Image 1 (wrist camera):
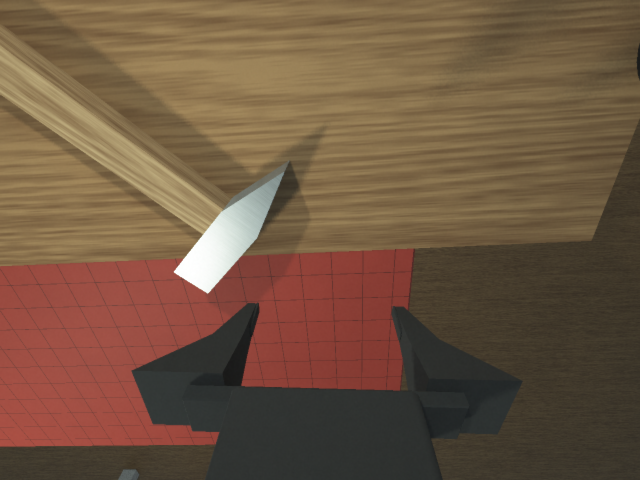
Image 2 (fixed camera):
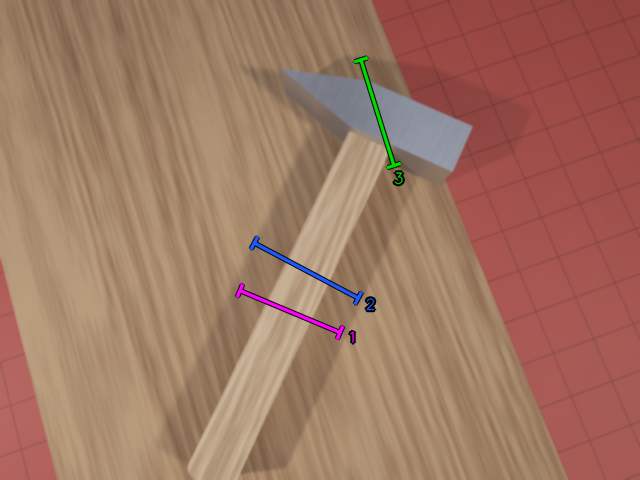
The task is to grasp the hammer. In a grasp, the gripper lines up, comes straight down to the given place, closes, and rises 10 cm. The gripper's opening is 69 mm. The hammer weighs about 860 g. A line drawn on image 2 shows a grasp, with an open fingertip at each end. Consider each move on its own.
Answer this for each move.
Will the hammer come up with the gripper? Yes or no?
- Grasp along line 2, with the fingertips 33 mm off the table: No
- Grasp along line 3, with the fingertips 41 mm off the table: No
